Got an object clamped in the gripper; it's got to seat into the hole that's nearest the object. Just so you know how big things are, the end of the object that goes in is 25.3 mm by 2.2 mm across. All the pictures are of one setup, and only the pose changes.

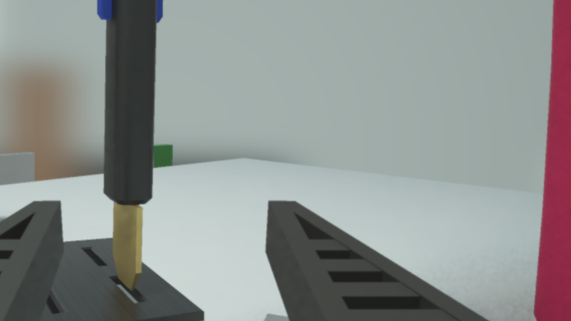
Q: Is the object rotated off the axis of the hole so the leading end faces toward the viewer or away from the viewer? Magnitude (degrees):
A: 0°
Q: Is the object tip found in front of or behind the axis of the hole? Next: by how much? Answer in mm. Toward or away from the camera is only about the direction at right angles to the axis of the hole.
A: 3.8 mm behind
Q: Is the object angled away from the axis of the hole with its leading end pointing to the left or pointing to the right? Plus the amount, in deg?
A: 0°

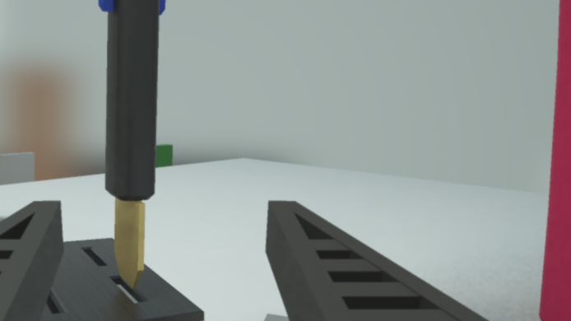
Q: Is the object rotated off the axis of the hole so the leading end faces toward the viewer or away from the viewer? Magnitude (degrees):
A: 0°
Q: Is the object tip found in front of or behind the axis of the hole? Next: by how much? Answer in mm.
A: 0.0 mm
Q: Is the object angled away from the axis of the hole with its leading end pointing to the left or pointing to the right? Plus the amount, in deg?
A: 0°

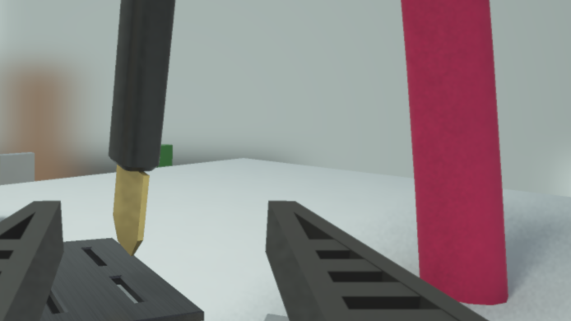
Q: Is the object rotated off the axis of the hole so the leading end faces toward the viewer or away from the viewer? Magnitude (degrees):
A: 7° away
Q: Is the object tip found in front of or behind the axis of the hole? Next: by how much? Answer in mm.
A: 2.8 mm behind
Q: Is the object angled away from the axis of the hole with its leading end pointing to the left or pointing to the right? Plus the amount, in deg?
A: 4° left

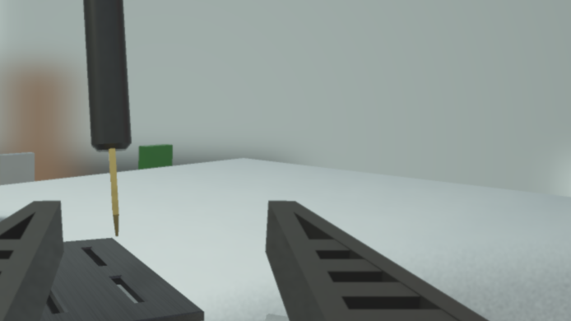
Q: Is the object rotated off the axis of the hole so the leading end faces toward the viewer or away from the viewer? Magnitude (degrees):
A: 9° toward
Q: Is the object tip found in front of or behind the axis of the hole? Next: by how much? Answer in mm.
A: 6.2 mm behind
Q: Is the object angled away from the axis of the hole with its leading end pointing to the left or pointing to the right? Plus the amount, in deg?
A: 4° right

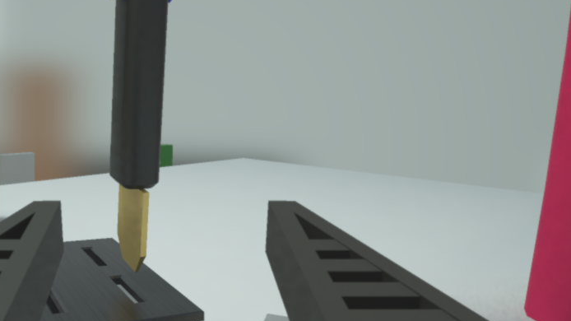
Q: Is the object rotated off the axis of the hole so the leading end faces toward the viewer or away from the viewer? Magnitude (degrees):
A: 5° away
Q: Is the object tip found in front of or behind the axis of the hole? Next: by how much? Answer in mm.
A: 5.9 mm behind
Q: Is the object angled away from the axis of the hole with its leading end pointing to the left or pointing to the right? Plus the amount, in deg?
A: 1° left

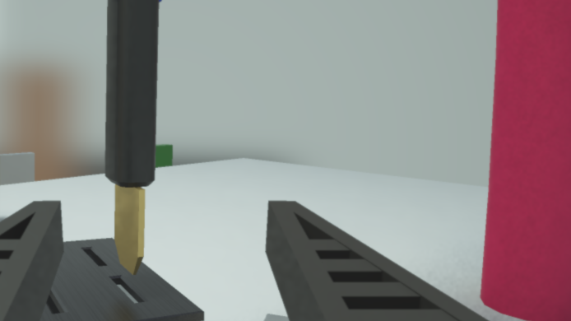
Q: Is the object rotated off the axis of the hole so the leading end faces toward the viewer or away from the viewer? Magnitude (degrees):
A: 0°
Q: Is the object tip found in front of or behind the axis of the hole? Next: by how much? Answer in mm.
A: 0.0 mm
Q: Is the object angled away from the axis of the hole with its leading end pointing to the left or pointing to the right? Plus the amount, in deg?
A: 0°

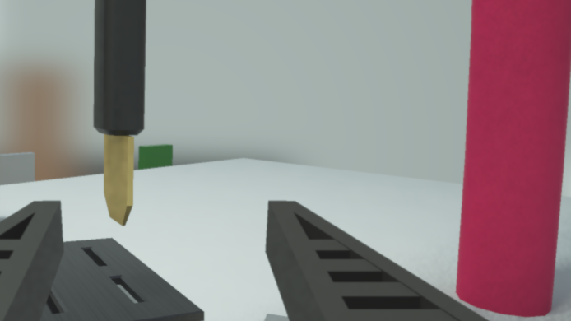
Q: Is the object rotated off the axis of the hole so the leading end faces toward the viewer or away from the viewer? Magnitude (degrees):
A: 0°
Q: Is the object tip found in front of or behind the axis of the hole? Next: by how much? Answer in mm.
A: 1.4 mm in front
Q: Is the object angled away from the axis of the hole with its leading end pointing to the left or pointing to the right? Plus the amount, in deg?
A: 0°

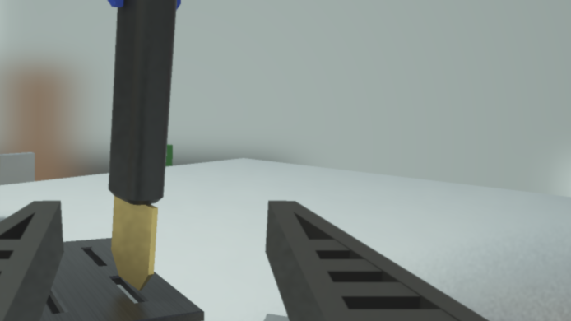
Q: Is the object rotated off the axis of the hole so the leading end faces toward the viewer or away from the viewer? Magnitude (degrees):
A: 5° away
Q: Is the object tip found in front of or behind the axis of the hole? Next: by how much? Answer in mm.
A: 2.6 mm in front
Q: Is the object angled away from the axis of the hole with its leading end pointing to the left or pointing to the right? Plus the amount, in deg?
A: 2° left
